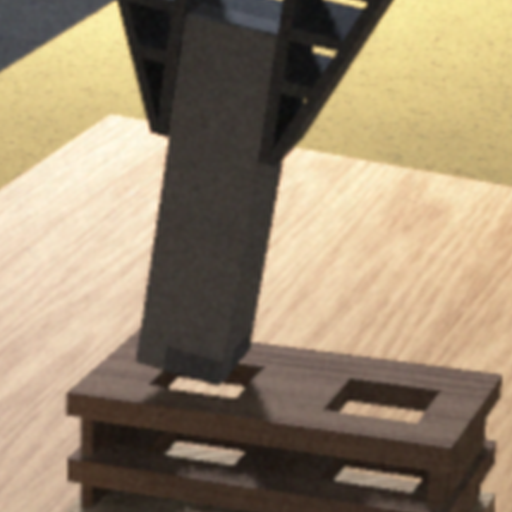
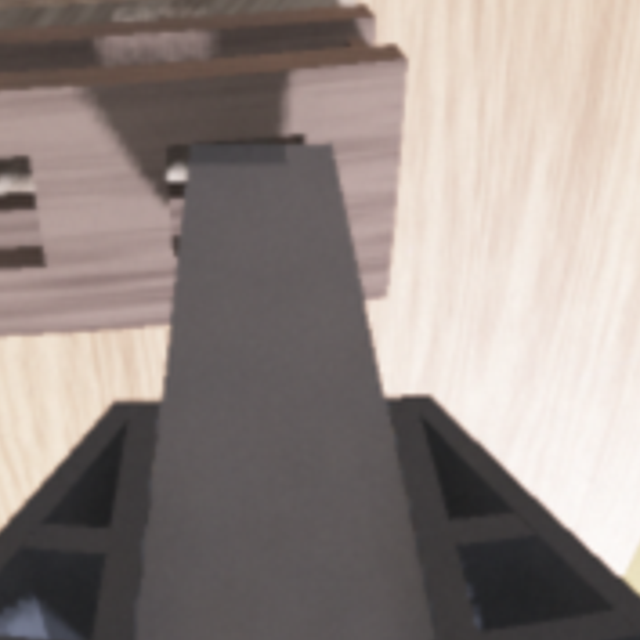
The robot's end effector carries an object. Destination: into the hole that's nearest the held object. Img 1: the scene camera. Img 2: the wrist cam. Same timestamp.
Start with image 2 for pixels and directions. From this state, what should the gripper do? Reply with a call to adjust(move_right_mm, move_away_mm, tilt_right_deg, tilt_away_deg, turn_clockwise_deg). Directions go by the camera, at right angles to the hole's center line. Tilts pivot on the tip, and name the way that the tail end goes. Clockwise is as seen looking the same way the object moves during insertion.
adjust(-3.2, 1.1, 8, 7, -1)
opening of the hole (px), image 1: [206, 375]
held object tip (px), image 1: [192, 357]
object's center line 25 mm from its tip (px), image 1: [208, 259]
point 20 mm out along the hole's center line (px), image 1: [209, 292]
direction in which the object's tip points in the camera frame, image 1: [-0.07, 0.82, 0.57]
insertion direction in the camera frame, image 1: [0.03, 0.90, 0.44]
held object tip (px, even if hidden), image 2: [261, 203]
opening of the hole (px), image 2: [237, 197]
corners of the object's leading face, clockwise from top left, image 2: [194, 147], [327, 145], [324, 256], [198, 257]
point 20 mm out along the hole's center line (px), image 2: [261, 279]
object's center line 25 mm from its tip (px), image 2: [265, 301]
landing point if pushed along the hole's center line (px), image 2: [255, 186]
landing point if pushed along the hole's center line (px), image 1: [192, 376]
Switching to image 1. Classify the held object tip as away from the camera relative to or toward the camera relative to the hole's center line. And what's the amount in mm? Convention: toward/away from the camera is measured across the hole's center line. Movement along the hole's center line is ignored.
1 mm toward
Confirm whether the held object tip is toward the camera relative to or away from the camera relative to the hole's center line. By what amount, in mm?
1 mm toward
